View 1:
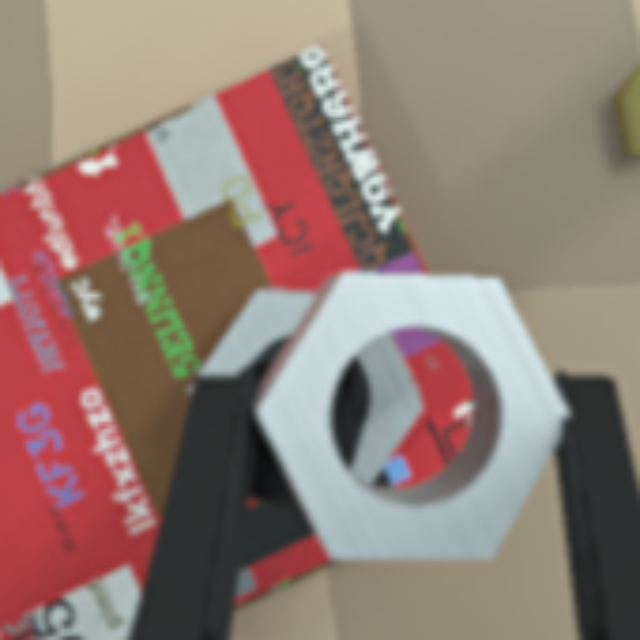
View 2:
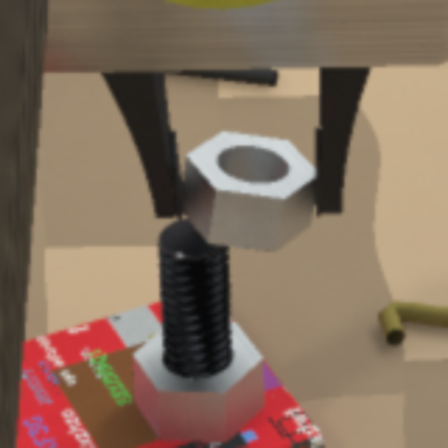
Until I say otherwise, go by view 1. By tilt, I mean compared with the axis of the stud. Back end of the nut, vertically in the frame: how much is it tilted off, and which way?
3°, up
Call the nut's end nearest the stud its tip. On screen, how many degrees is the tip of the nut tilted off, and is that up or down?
3°, down
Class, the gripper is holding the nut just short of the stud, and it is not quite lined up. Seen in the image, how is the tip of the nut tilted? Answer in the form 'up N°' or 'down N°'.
down 3°
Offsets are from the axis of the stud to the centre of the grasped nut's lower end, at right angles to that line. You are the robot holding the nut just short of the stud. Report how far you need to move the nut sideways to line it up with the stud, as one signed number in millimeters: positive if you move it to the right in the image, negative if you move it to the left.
-11.4 mm
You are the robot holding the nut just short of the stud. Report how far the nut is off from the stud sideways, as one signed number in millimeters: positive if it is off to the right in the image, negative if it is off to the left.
+11.4 mm
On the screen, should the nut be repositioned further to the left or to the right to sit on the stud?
It should be repositioned further to the left.
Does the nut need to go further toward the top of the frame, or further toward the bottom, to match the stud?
Further toward the bottom
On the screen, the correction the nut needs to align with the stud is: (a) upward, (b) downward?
(b) downward
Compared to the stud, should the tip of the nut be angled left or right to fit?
Right.
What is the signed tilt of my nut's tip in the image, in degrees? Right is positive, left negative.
-9°
